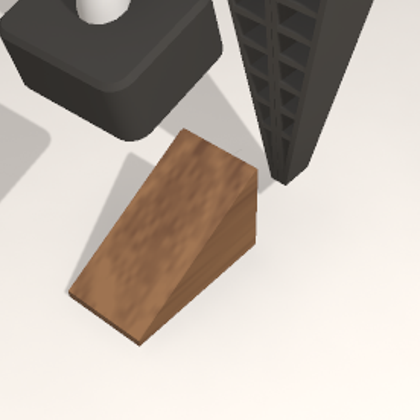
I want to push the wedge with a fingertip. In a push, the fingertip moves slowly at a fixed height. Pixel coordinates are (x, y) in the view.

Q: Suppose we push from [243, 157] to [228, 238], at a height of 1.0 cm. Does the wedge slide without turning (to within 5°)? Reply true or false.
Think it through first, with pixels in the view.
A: In the view, it goes mostly down.
The center of mass is at [180, 231]. Projected to the push's height, it's at [180, 236].
The push's line passes right of the center of mass.
Pushing down, right of the center of mass, turns it clockwise.
Answer: false
